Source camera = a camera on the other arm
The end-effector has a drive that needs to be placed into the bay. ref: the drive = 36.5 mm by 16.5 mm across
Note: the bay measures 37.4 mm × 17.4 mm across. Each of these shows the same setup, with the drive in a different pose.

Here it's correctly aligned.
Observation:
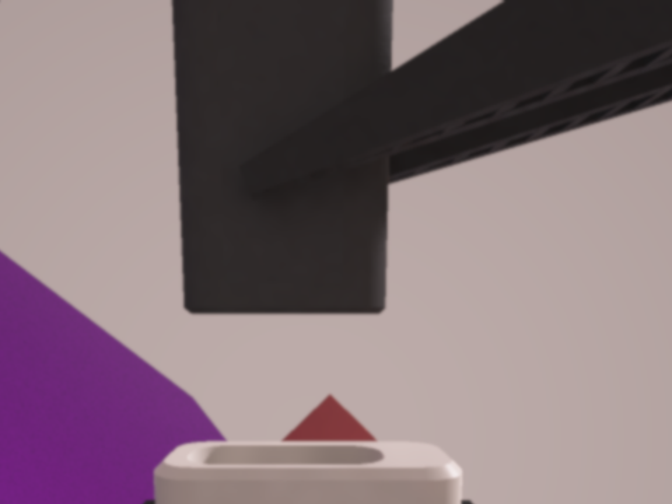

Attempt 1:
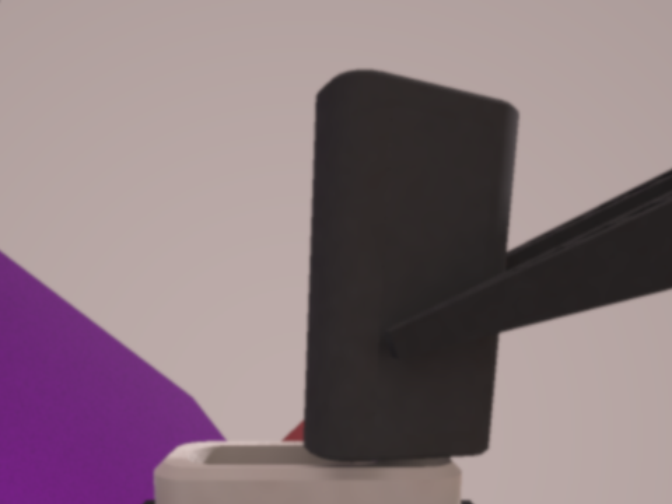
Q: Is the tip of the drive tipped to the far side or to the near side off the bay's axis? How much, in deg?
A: near side, 1°
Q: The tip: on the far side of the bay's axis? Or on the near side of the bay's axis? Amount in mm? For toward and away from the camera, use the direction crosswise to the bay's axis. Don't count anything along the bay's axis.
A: near side, 0.3 mm
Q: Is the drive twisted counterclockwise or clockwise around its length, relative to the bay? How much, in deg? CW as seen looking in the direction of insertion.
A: counterclockwise, 23°
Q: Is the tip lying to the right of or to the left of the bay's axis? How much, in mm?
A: right, 21.2 mm
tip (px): (397, 451)
